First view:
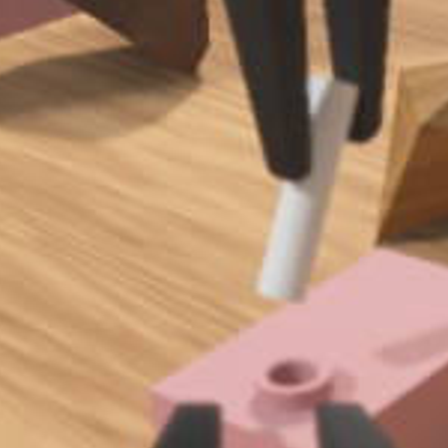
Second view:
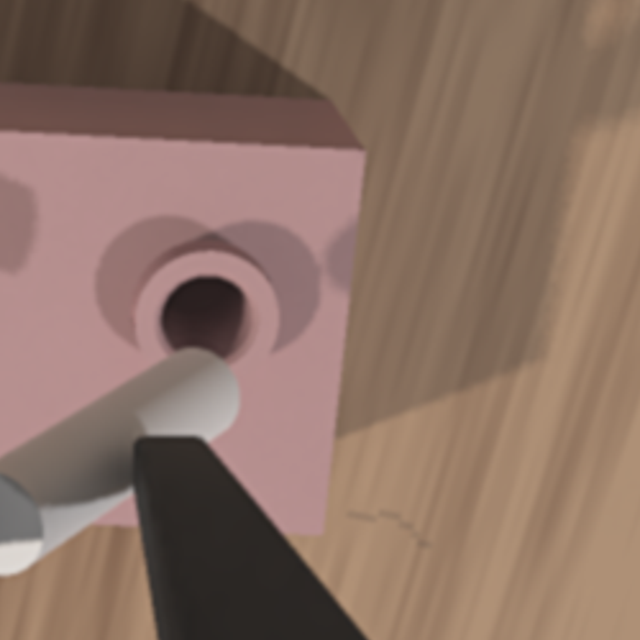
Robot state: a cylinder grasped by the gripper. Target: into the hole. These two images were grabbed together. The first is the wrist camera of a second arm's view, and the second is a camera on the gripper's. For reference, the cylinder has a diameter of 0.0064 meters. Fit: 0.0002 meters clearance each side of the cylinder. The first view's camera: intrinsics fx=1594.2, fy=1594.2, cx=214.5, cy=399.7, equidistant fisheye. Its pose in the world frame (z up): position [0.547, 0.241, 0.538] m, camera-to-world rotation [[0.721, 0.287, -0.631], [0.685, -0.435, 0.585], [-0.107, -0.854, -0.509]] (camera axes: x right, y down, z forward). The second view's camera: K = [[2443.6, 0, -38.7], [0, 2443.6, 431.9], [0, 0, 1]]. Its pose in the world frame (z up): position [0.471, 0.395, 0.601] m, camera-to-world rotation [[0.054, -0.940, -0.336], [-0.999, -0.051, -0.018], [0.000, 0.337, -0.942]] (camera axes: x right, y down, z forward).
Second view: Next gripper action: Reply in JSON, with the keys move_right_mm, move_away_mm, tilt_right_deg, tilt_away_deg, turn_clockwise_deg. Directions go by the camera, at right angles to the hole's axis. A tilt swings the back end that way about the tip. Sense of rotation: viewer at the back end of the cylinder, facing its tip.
{"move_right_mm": 2.2, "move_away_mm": -1.6, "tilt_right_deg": 27, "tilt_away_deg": 11, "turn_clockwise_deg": 0}
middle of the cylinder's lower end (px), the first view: [280, 297]
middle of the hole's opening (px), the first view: [292, 372]
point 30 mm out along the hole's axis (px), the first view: [272, 164]
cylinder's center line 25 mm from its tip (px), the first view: [326, 113]
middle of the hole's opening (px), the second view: [207, 321]
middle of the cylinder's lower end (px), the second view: [196, 393]
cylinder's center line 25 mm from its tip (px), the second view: [28, 501]
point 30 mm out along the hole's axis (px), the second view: [253, 465]
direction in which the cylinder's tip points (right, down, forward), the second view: [0.49, -0.28, 0.83]
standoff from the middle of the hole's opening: 9.9 mm
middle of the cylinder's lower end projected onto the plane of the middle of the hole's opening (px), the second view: [184, 349]
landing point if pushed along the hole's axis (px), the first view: [287, 363]
